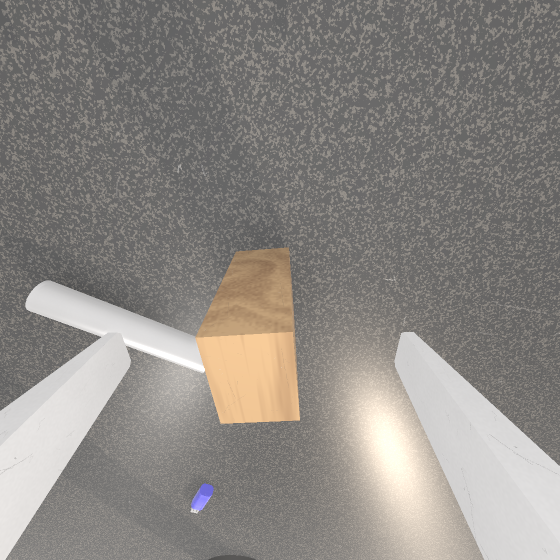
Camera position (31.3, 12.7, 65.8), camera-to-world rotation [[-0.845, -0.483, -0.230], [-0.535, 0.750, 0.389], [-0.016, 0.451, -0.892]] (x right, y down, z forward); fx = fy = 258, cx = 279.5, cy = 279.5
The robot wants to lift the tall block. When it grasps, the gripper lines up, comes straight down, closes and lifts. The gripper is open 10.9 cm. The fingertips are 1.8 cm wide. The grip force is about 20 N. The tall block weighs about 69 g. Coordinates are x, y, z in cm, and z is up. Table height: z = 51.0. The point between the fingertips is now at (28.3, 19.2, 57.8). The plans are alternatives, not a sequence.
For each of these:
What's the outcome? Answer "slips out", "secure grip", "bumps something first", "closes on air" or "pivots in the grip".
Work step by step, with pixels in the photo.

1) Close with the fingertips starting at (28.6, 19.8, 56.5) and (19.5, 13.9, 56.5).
Open fingertips: (248, 334) and (494, 334)
Their height above the table: 5.5 cm
Way in: a finger hits the tall block at (241, 393).
Answer: bumps something first

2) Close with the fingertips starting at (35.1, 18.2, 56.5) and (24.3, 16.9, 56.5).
Open fingertips: (117, 227) and (365, 332)
Their height above the table: 5.5 cm
Way in: clear.
The fingers overlap it by 2.6 cm from their tips.
They meet a corner or a slope.
That's too steep for friction to hold.
Answer: slips out

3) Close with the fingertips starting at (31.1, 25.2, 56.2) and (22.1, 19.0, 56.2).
Open fingertips: (158, 378) and (369, 375)
Their height above the table: 5.2 cm
Way in: clear.
The fingers overlap it by 2.9 cm from their tips.
Width at the pads: 3.1 cm
Once gripped, the pads press on it head-on.
Weight: about 69 g
Center of mass: (261, 318), 2.2 cm horizontally from the middle of where it's gripped
The pads can hold that.
Answer: secure grip
